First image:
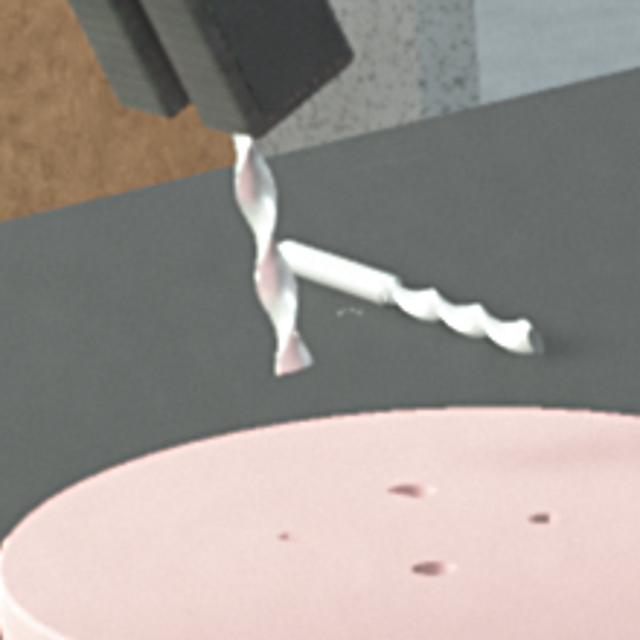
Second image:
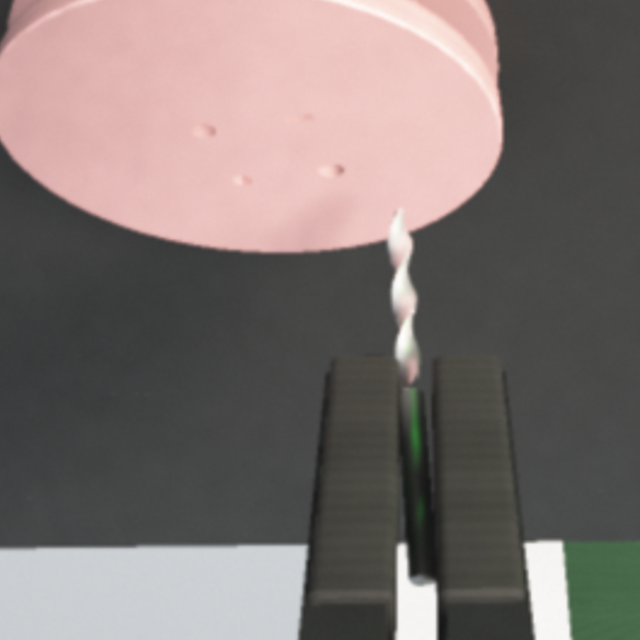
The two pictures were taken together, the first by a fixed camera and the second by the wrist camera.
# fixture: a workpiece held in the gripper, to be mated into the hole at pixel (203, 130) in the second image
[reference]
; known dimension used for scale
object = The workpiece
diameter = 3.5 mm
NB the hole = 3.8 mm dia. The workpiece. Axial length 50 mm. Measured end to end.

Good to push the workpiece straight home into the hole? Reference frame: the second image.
Not yet. Tilt the workpiece's tail end 2.8 degrees left and 7.4 degrees farther from the camera, pivoting on its leading end. Move the workpiece 2.94 cm left and 0.38 cm closer to the camera. Then slide it straight in.
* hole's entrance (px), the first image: [433, 568]
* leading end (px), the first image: [294, 367]
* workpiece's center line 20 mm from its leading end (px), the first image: [248, 155]
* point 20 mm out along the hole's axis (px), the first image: [417, 338]
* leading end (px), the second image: [398, 215]
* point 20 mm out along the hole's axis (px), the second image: [184, 256]
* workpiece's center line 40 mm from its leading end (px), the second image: [417, 494]
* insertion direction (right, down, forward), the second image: [-0.01, -0.83, 0.56]
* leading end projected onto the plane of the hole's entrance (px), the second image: [398, 157]
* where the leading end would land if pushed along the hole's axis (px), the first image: [302, 475]
